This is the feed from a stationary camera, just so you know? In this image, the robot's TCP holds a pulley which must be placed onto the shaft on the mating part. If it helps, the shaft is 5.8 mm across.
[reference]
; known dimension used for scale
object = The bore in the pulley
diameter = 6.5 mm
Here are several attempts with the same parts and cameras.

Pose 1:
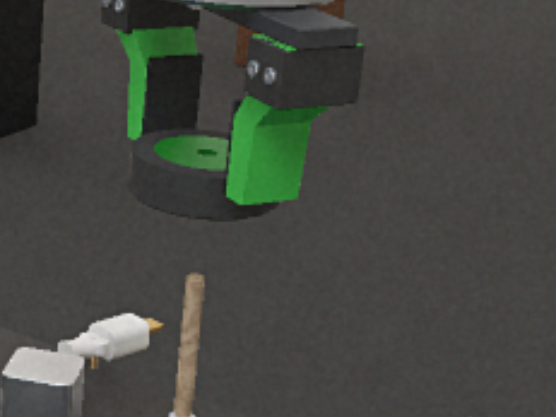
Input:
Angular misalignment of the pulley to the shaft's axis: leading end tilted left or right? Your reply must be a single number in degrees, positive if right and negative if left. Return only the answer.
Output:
-1
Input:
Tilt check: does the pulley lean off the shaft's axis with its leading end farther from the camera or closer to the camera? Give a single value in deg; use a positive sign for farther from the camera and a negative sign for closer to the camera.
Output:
0
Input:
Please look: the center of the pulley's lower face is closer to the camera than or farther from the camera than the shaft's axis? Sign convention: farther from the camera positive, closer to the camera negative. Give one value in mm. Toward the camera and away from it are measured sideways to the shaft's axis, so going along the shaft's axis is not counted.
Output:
-0.1
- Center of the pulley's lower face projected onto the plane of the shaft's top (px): [195, 276]
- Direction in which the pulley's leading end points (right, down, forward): [-0.05, 0.95, 0.32]
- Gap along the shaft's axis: 27.7 mm

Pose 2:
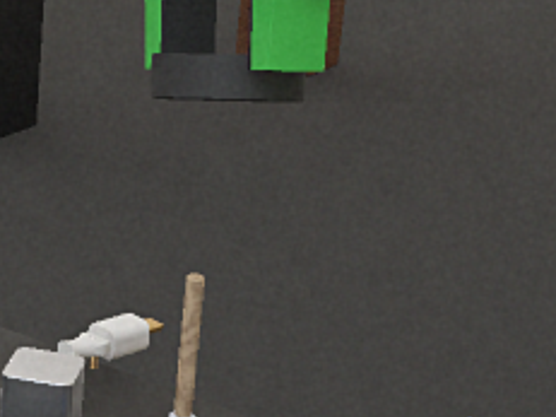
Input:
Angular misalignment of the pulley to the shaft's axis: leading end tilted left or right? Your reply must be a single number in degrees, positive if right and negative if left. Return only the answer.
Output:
+4
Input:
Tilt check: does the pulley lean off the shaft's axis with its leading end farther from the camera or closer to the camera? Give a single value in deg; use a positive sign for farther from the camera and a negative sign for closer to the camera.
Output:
-15
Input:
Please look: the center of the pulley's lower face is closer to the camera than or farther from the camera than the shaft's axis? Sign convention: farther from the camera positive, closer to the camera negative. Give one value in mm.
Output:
+2.1
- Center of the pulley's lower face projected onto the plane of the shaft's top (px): [210, 275]
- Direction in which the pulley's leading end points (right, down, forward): [-0.02, 1.00, 0.05]
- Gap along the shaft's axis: 58.1 mm

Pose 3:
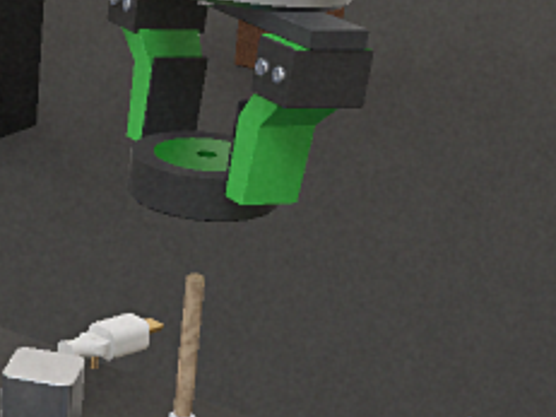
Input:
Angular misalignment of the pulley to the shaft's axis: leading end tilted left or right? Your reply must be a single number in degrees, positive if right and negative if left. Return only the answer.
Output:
0
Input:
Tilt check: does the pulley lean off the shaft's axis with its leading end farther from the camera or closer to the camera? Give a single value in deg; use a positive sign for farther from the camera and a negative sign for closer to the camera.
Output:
0
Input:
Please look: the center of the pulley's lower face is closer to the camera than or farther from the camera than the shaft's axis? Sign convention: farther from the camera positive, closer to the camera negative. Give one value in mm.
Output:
-0.3
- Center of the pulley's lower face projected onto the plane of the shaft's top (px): [195, 276]
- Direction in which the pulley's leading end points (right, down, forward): [-0.04, 0.95, 0.32]
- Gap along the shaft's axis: 27.2 mm

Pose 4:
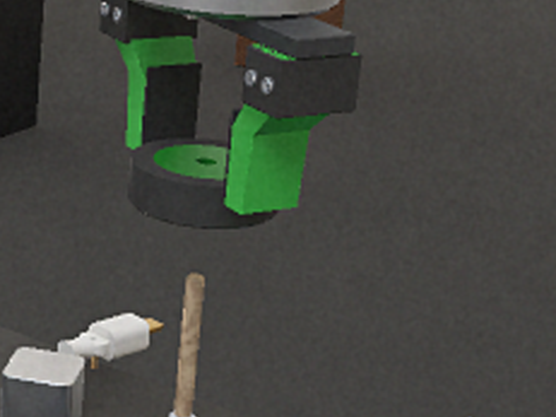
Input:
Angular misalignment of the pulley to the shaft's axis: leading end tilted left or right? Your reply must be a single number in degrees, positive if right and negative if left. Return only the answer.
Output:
0
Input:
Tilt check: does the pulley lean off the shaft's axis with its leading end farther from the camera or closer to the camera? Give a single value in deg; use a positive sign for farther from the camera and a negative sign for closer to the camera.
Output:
0
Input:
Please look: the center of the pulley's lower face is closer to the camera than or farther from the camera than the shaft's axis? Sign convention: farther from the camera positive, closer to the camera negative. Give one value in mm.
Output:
0.0
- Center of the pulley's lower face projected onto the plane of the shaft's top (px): [195, 276]
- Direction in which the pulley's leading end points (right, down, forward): [-0.04, 0.95, 0.32]
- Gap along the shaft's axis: 24.7 mm
